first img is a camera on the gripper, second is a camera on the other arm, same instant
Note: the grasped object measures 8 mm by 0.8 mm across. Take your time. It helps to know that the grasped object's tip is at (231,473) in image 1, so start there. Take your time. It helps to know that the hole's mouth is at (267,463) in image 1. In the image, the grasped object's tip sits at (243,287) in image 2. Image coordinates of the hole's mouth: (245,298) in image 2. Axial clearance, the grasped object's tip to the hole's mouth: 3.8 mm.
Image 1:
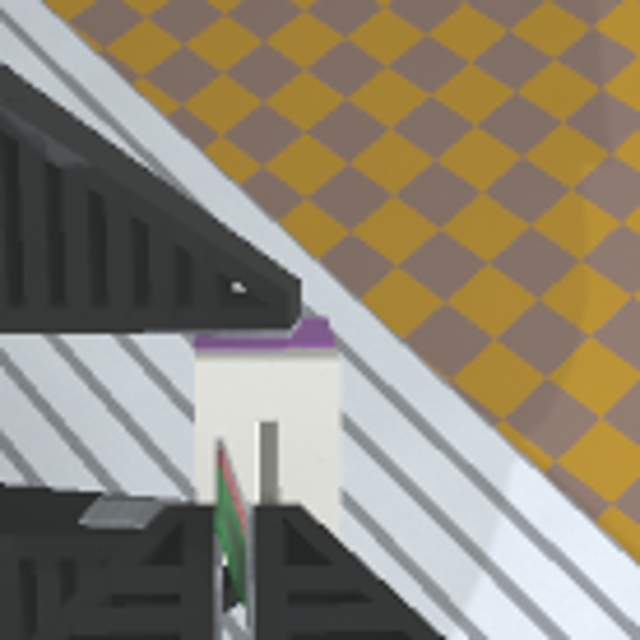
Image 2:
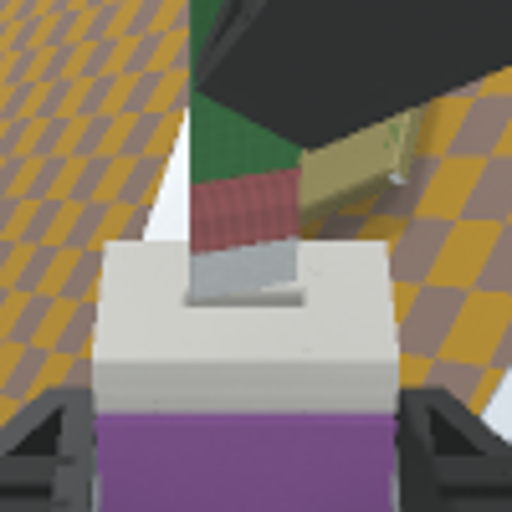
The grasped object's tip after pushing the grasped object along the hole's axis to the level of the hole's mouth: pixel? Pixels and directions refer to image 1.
(231,462)
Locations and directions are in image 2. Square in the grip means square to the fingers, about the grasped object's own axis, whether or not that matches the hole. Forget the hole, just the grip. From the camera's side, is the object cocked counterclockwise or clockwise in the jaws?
counterclockwise
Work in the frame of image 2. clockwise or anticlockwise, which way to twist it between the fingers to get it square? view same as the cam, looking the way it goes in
clockwise
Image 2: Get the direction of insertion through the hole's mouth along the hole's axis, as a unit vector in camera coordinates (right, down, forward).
[0.00, 0.83, 0.55]
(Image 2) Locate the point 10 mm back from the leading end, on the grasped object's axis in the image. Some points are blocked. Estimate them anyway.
(245,173)
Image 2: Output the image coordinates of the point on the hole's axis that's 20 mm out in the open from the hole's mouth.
(245,69)
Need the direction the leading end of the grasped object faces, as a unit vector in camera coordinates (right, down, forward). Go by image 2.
[-0.01, 0.83, 0.56]
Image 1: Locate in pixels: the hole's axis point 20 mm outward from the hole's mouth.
(273,524)
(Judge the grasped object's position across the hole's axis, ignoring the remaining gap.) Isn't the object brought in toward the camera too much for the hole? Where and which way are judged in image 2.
Yes
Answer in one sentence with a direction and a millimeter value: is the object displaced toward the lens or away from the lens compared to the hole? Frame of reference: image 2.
It is displaced 3.8 mm toward the lens.
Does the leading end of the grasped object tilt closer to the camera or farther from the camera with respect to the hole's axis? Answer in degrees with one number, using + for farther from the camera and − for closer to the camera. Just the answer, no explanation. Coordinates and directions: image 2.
0
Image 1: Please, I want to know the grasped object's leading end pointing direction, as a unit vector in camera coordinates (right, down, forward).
[0.02, -0.22, 0.97]
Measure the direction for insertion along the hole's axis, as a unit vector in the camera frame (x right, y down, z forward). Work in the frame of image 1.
[0.01, -0.21, 0.98]
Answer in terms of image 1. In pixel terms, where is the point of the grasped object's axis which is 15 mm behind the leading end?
(231,521)
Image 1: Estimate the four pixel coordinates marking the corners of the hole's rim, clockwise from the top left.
(258,422), (276,421), (276,504), (259,504)
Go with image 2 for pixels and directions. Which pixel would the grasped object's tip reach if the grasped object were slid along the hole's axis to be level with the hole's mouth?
(244,328)
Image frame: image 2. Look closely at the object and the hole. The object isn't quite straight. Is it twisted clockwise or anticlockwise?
anticlockwise
